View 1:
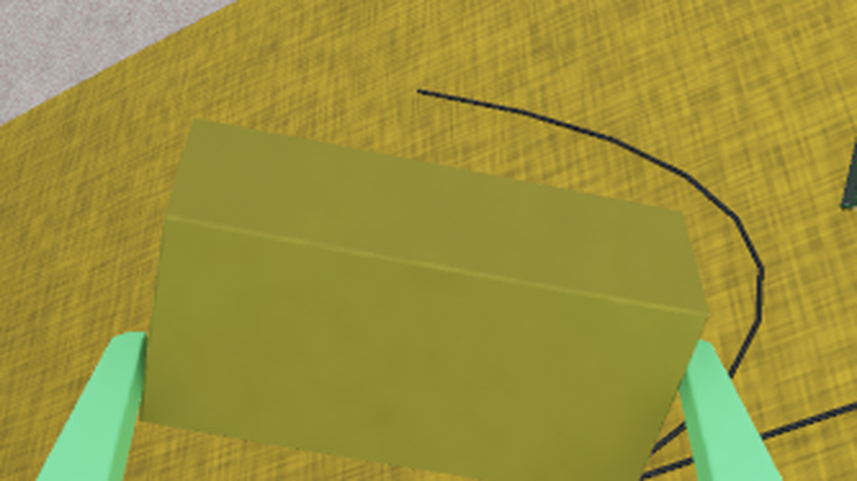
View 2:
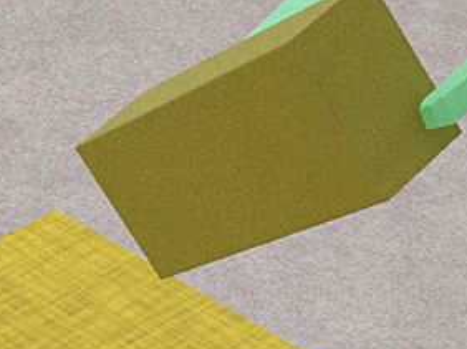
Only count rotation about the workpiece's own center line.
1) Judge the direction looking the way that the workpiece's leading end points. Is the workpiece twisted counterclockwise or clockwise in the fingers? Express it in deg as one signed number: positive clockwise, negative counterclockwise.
12

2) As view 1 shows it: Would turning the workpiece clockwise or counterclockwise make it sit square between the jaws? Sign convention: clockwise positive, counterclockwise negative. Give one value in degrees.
-12

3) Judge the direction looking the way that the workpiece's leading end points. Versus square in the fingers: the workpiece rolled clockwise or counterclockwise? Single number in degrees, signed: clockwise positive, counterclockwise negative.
12

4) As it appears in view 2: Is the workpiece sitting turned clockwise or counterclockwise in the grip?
Counterclockwise

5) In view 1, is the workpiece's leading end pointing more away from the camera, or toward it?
Away
